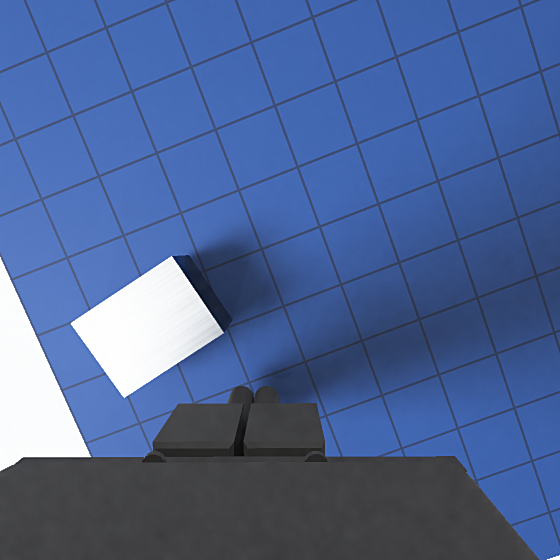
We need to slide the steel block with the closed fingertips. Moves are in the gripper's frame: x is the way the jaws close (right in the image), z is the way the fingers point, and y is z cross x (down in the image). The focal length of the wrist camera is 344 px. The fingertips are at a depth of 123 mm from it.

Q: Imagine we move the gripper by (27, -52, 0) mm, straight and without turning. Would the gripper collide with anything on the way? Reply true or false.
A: false

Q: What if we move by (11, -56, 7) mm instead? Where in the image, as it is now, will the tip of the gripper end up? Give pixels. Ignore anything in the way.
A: (285, 251)

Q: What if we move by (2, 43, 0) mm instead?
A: (262, 521)

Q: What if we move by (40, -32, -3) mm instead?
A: (371, 321)
